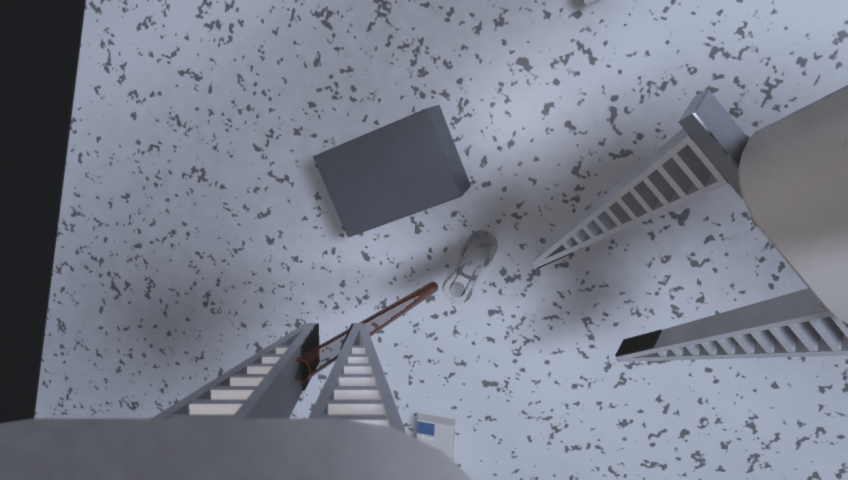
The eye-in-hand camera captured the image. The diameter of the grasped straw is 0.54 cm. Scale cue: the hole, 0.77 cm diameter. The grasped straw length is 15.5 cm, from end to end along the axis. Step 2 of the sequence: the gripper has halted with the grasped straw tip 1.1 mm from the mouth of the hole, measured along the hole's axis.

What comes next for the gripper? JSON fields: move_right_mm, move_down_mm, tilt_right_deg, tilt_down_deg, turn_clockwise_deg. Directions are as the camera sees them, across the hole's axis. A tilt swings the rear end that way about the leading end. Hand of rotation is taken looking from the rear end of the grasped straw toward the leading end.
{"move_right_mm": 11.4, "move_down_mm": 0.5, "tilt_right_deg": -2, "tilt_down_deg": 13, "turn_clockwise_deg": 0}

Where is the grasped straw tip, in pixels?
[432, 287]

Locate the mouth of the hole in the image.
[457, 289]

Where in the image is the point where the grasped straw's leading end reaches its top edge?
[433, 281]

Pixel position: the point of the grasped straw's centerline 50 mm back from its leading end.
[408, 302]

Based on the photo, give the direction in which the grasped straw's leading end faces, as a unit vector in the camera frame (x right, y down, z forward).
[0.20, -0.04, 0.98]

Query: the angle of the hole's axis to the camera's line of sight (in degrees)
23.3°

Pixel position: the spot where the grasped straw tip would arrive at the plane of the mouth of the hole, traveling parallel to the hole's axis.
[433, 286]

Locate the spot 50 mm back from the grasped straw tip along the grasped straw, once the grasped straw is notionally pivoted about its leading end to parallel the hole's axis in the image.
[403, 330]

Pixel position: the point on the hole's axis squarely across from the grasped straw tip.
[456, 290]

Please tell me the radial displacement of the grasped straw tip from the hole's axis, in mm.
11.4 mm
